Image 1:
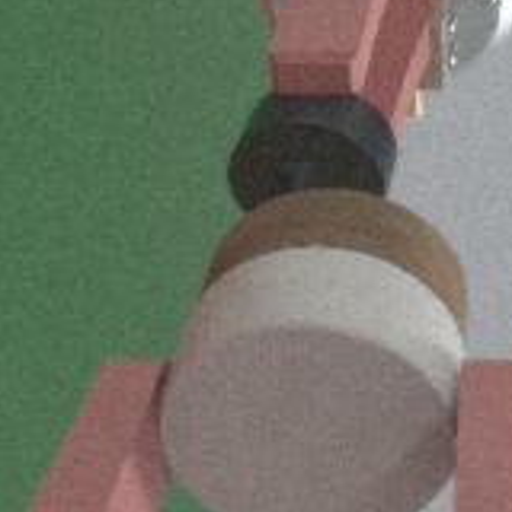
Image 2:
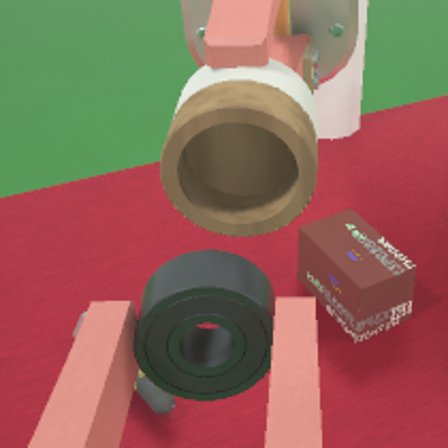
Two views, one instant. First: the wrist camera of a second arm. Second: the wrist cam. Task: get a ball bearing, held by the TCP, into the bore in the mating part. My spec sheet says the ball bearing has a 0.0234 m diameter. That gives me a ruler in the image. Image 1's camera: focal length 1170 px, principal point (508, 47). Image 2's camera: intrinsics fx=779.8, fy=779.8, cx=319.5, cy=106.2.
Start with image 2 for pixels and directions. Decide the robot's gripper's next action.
Swing the ball bearing's rear end 4° left and 7° to the far side, pivoting on its leading end. Move the ball bearing 1 mm right and 9 mm to the near side. Then push it straight in.

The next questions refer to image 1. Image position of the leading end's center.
(306, 185)

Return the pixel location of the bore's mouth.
(338, 293)

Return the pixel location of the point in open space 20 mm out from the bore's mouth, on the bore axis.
(357, 200)

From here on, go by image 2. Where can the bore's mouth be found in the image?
(238, 175)

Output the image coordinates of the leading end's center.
(208, 307)

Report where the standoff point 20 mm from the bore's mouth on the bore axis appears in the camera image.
(228, 237)

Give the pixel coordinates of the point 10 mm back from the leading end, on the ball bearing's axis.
(206, 345)

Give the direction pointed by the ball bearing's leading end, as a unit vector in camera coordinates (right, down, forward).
[-0.10, -0.38, 0.92]

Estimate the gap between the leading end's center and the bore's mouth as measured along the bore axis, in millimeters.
28 mm

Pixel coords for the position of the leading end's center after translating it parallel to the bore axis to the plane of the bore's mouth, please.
(226, 210)

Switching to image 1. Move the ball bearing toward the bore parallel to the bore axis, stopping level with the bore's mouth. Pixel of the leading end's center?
(270, 313)
